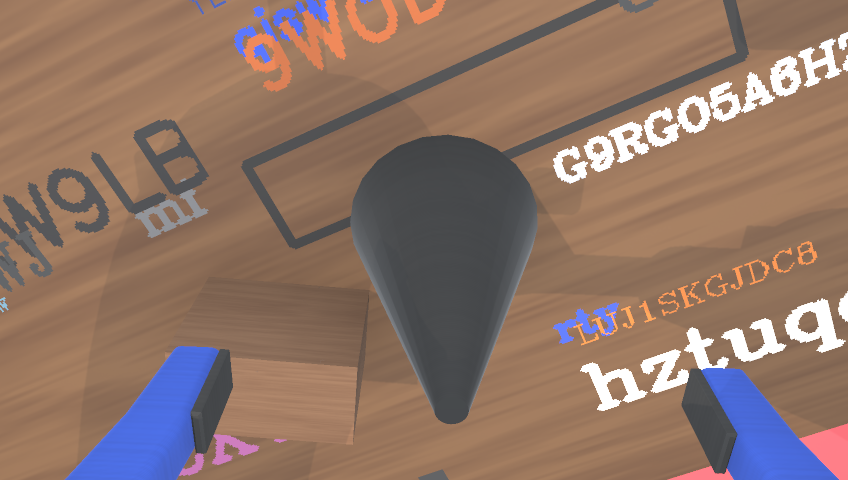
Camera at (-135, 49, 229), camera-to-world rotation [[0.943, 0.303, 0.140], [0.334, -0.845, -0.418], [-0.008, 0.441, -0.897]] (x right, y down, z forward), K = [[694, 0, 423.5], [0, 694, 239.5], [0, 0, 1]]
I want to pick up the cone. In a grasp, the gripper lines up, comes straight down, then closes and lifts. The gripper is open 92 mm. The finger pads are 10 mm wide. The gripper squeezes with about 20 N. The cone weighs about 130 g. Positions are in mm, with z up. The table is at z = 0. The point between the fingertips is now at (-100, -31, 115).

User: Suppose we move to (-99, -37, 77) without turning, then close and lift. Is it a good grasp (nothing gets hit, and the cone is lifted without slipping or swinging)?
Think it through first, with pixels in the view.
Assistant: Open fingertips: (269, 296) and (628, 311)
Their height above the table: 77 mm
Way in: clear.
The fingers overlap it by 9 mm from their tips.
They meet a corner or a slope.
That's too steep for friction to hold.
Answer: No
